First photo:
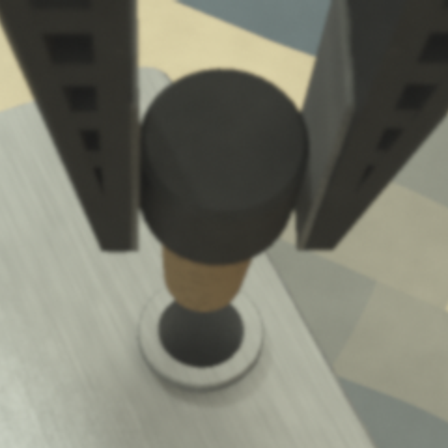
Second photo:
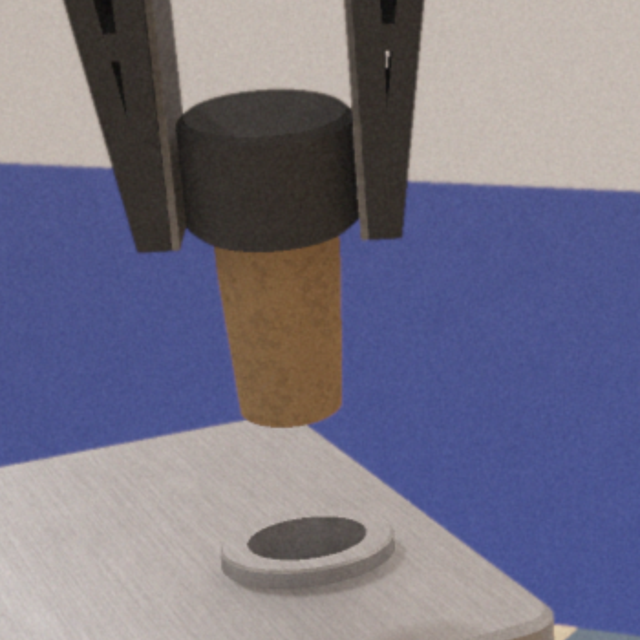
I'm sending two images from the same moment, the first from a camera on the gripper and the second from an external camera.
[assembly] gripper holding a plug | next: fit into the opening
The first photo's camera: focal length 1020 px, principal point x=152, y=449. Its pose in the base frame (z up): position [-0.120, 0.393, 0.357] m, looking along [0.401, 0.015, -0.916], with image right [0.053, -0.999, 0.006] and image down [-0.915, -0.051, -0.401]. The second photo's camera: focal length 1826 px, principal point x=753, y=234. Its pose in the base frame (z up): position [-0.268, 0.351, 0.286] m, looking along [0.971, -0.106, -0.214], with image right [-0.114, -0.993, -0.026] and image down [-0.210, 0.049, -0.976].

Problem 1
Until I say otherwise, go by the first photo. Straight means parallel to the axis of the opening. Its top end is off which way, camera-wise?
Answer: Toward the camera.
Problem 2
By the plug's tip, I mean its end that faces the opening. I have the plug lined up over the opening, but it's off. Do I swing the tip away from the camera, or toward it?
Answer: Toward the camera.
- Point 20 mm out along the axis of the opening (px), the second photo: x=296, y=400
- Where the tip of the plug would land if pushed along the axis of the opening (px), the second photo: x=302, y=539
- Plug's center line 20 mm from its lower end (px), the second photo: x=279, y=269
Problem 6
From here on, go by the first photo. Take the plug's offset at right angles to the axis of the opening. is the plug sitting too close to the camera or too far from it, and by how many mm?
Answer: too close to the camera, 0.7 mm
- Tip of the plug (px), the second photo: x=291, y=404
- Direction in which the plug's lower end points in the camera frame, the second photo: [-0.01, 0.93, 0.37]
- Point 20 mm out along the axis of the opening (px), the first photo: x=206, y=269
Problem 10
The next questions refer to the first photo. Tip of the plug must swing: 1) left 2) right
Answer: 2
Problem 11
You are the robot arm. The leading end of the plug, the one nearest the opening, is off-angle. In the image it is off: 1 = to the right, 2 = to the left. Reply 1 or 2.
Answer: 2
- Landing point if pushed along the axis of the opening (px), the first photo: x=198, y=332
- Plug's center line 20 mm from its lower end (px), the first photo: x=212, y=218
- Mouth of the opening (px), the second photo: x=307, y=537
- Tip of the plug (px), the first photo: x=203, y=274
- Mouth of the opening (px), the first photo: x=201, y=329
